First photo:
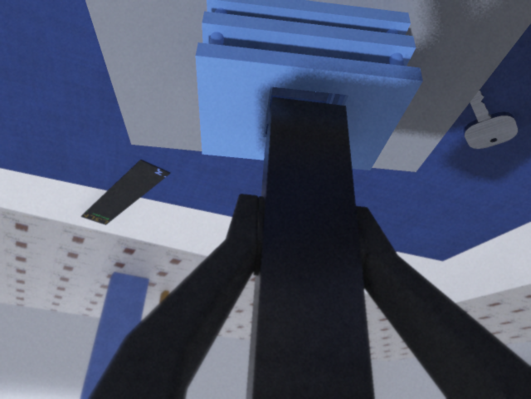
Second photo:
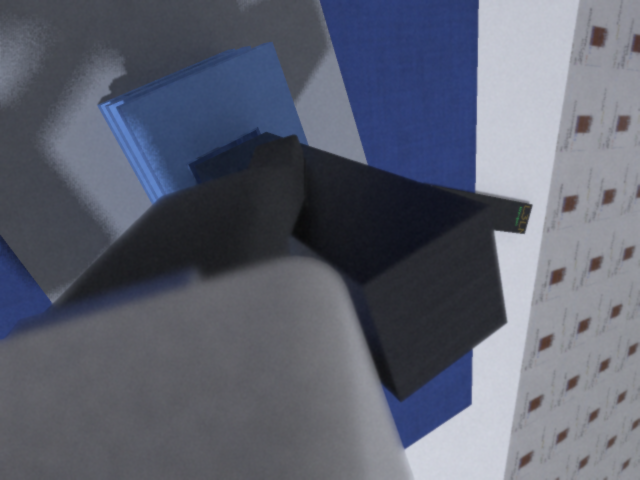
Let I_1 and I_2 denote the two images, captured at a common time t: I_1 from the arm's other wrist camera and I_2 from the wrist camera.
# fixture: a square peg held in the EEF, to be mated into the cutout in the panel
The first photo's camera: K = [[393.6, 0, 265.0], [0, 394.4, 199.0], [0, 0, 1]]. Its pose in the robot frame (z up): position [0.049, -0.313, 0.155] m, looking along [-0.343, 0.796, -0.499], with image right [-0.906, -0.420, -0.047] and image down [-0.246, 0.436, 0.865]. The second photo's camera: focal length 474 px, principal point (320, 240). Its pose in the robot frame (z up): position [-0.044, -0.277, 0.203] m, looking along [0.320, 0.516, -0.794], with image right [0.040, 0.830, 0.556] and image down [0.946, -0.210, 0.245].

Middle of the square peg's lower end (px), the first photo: (302, 128)
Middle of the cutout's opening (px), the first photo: (302, 117)
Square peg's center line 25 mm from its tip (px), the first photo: (302, 177)
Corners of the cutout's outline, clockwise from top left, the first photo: (272, 88), (345, 96), (328, 142), (265, 135)
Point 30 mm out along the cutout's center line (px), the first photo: (302, 180)
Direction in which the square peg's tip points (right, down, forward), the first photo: [0.05, -0.81, 0.59]
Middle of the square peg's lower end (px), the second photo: (246, 184)
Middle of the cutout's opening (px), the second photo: (239, 181)
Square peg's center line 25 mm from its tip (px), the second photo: (275, 202)
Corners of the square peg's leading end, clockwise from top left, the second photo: (194, 166), (266, 131), (292, 200), (227, 235)
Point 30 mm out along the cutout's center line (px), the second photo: (280, 196)
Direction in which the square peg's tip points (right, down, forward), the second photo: [-0.48, -0.31, 0.82]
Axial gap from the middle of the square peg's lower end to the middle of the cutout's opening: 5.6 mm
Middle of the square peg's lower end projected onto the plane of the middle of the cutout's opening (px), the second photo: (239, 181)
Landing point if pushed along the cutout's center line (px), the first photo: (302, 117)
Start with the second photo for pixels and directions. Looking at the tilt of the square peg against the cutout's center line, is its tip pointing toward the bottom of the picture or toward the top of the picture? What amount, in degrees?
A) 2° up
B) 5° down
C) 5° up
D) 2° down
C
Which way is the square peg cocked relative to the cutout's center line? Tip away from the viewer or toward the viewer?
Away
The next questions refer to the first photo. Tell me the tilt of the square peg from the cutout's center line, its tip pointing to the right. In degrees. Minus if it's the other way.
0
